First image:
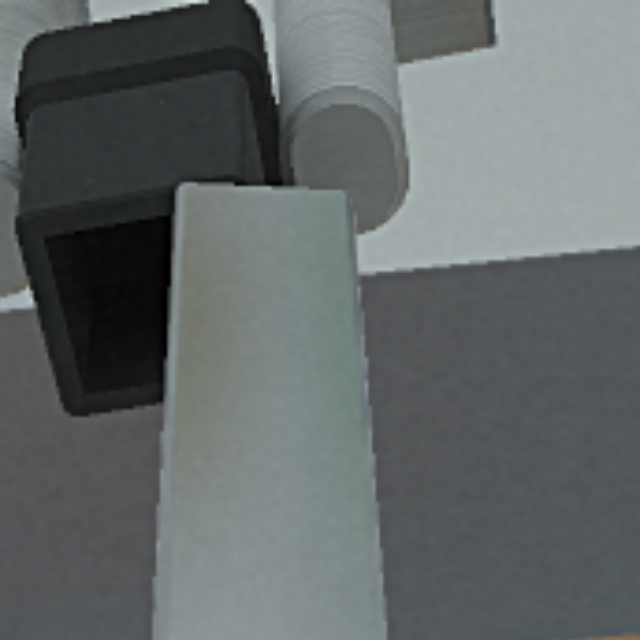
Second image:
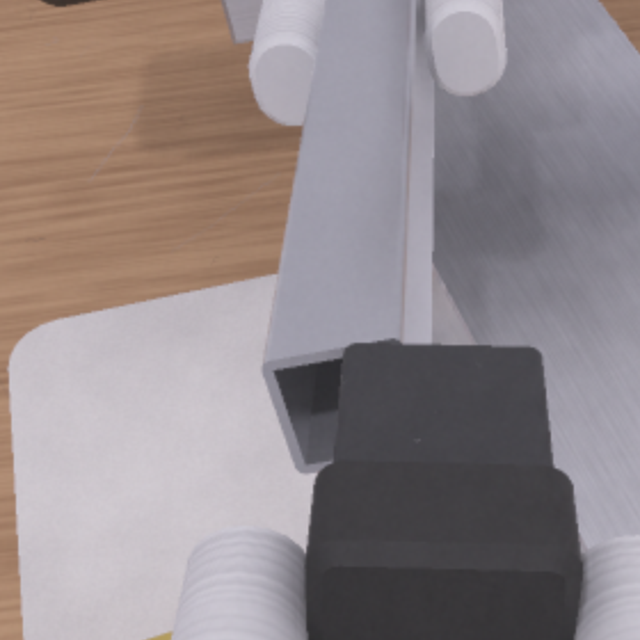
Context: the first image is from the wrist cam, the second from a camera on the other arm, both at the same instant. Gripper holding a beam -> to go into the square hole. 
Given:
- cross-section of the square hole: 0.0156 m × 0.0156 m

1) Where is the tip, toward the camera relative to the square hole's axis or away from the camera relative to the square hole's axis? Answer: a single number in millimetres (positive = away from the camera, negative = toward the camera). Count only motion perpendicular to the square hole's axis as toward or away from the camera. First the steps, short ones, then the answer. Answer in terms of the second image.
The second image: tip at [347, 409], square hole at [439, 425]
The first image: tip at [259, 270], square hole at [151, 303]
Let g be the gap along the axis, d the offset away from the second image's camera, and s the offset to the right in the second image
s ≈ -9.8 mm
In the second image it looks 1.7 mm out along the axis: 0.57 g - 0.82 d - 0.05 s = 1.7
In the first image it looks -3.2 mm out along the axis: 0.48 g + 0.85 d + 0.23 s = -3.2
Solving: g = 0.3 mm, d = -1.3 mm
Final answer: -1.3
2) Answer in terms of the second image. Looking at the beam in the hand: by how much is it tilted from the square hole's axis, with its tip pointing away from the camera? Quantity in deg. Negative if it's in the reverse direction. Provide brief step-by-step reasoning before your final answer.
Tip at [347, 409]
50 mm back along its center line: [366, 186]
If it were straight, that would be at [366, 195]
The difference has a component of 9.0 px toward the camera
At about 7.06 px/mm, that's 9.0 / 7.06 = 1.3 mm
Its tail end leans asin(1.3 / 50) = 1° that way, so its tip points away from the camera
Final answer: 1
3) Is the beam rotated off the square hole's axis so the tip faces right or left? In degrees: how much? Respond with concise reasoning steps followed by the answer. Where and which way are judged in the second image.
Tip at [347, 409]
50 mm back along its center line: [366, 186]
If it were straight, that would be at [366, 195]
The difference has a component of 0.6 px right
At about 7.59 px/mm, that's 0.6 / 7.59 = 0.1 mm
Its tail end leans asin(0.1 / 50) = 0° that way
Final answer: 0 degrees
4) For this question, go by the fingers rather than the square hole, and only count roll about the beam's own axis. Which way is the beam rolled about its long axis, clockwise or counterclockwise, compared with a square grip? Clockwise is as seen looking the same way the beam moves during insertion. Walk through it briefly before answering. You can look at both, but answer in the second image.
Across its tip, its midline runs from [278, 421] to [417, 396]
Square in the fingers, that would run from [278, 419] to [417, 398]
So it's rolled about 2° clockwise
Final answer: Clockwise
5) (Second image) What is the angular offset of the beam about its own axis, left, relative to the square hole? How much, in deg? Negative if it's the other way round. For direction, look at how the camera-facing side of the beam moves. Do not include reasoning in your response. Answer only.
14
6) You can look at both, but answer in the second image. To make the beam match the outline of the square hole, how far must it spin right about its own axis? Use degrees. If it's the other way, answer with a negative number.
14
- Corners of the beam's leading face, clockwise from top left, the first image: [175, 182], [354, 191], [338, 353], [168, 345]
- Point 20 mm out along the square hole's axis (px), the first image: [145, 426]
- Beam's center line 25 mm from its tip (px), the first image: [260, 419]
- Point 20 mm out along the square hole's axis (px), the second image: [439, 326]
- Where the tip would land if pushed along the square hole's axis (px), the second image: [347, 411]
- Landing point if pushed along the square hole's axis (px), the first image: [259, 268]
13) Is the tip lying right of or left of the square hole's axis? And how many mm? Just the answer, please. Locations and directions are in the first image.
9.3 mm right
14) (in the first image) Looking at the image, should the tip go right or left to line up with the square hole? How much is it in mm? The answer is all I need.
9.3 mm left
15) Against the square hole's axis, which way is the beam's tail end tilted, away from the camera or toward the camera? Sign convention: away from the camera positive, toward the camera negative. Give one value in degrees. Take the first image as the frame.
-1
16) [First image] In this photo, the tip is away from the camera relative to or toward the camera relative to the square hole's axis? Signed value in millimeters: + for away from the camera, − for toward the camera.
-3.4
